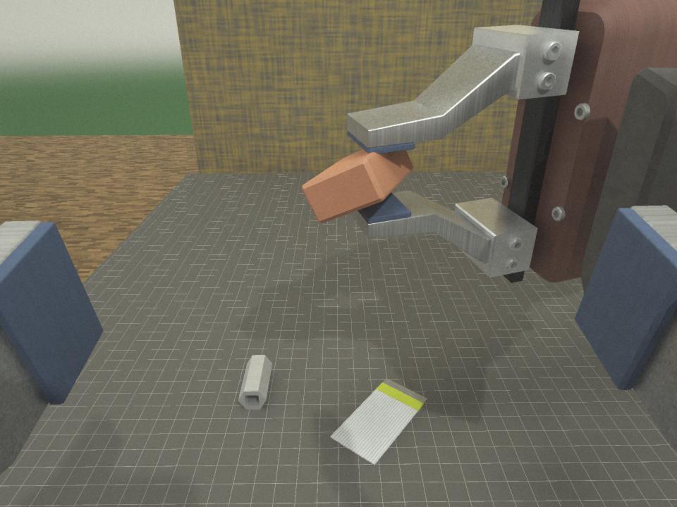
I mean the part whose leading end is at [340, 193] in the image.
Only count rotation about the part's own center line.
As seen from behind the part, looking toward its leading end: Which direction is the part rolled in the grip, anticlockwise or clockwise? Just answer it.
clockwise
